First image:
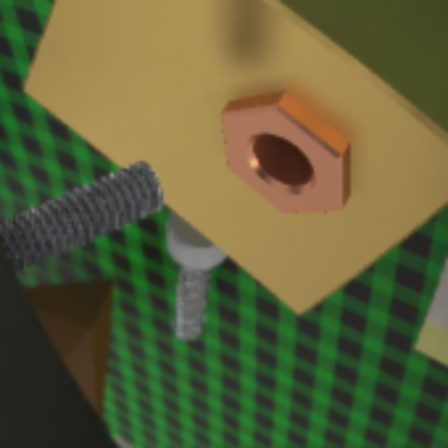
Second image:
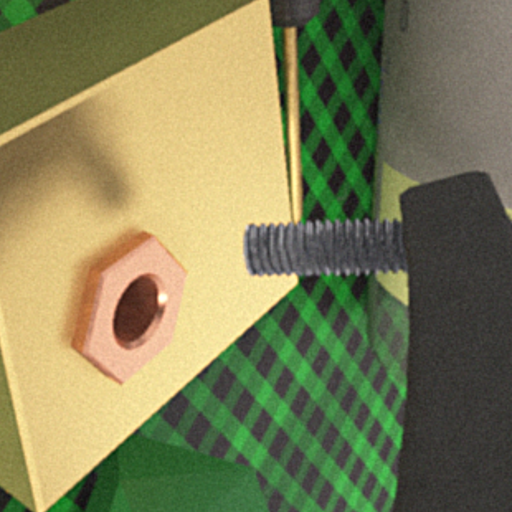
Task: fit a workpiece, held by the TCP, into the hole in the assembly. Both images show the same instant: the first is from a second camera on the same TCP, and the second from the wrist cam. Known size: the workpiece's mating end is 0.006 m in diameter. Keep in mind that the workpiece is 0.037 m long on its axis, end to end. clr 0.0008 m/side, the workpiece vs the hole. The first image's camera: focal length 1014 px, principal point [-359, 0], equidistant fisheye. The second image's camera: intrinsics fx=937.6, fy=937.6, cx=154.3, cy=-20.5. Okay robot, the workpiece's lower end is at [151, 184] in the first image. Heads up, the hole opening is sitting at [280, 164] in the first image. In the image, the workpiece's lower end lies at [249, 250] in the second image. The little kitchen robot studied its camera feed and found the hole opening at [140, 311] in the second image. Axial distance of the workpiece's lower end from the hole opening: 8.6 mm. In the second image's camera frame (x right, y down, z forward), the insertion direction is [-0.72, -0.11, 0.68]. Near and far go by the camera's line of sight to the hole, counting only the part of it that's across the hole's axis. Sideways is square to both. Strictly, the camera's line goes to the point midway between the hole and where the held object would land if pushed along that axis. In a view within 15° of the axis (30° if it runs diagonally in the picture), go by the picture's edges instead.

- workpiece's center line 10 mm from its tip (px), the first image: [69, 221]
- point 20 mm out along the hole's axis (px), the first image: [179, 308]
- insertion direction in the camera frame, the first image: [0.74, -0.61, 0.28]
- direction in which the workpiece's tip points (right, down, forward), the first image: [0.94, -0.34, -0.05]
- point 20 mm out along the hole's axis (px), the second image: [284, 383]
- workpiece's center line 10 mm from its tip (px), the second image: [338, 247]
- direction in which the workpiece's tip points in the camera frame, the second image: [-0.93, 0.13, 0.34]
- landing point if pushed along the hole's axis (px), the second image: [192, 227]
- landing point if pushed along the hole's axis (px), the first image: [192, 130]
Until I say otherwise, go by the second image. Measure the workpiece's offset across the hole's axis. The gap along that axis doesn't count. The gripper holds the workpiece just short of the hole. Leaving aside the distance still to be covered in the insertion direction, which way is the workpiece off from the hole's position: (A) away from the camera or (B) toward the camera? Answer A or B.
A
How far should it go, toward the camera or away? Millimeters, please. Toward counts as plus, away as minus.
+3.2 mm
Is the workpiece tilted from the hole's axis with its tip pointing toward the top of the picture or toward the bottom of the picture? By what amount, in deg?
23° down
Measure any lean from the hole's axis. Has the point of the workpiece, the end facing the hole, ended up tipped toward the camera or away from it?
Toward the camera
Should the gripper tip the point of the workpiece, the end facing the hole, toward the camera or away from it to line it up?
Away from it
